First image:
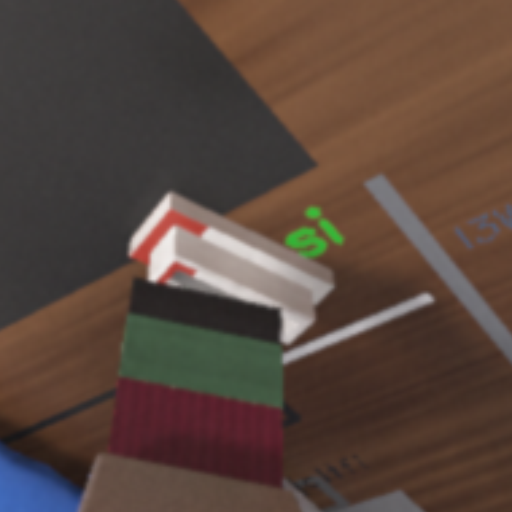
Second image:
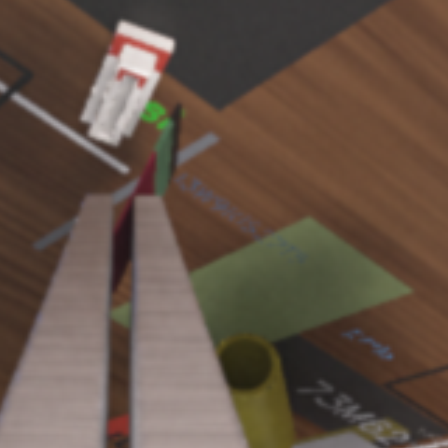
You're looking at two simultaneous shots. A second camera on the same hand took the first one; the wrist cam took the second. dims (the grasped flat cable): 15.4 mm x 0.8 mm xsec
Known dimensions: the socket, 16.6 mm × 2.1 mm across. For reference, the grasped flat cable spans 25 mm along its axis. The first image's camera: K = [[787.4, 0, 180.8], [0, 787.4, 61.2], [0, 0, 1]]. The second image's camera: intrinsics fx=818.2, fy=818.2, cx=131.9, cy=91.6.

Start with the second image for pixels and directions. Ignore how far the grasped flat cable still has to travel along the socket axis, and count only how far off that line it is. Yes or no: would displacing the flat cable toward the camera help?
No

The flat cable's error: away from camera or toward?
Toward the camera.

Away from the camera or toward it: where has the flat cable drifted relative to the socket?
Toward it

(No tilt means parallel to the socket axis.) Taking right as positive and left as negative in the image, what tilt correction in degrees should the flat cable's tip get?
-11°

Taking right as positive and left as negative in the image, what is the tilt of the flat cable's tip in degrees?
11°

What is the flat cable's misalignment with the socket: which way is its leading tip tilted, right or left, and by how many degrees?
Right, 11 degrees

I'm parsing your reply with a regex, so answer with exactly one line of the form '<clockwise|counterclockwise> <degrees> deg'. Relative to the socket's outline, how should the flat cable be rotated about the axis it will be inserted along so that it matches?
clockwise 16 deg

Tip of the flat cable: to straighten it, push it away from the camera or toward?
Away

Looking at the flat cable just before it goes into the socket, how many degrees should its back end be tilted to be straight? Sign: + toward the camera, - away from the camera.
+2°

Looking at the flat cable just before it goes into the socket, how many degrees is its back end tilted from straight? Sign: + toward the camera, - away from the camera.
-2°

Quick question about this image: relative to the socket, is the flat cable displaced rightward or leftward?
It's displaced rightward.
